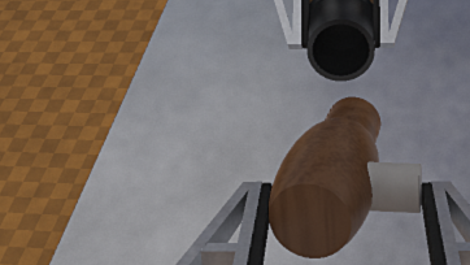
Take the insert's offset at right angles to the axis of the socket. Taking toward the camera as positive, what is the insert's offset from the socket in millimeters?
-7 mm

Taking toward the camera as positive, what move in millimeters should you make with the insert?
7 mm

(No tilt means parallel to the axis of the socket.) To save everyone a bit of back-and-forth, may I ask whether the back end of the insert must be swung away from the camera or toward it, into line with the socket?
Away

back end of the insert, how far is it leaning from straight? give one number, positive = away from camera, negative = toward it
-7°

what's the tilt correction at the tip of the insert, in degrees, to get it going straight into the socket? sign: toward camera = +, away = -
+7°

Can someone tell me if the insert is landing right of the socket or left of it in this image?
It's landing right of it.

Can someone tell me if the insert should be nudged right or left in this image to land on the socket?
It should be nudged left.

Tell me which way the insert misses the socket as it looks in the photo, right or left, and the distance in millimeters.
Right, 3 millimeters

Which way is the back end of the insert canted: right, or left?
It's canted left.

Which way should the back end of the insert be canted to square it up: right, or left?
It should be canted right.
